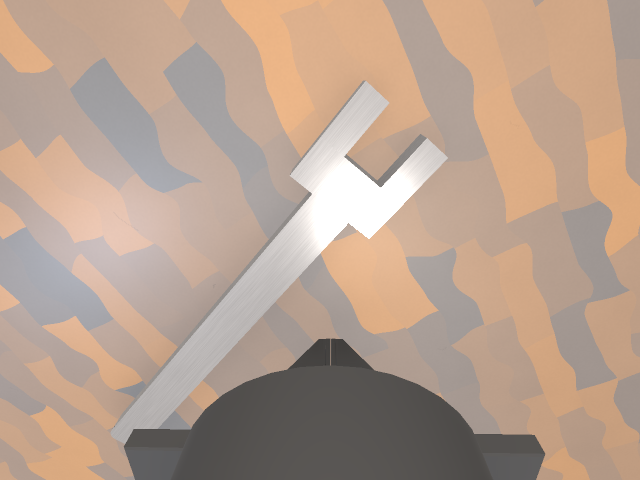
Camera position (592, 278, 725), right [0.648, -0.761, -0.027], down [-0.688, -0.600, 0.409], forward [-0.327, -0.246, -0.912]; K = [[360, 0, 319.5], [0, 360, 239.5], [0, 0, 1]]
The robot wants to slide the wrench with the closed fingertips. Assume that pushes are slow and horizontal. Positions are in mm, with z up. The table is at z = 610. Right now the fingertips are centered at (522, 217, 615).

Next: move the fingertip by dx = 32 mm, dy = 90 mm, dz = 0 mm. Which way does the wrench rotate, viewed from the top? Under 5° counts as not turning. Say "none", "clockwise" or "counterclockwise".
counterclockwise

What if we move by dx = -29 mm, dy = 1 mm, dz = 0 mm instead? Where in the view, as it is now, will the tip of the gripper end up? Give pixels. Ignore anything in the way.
(282, 383)
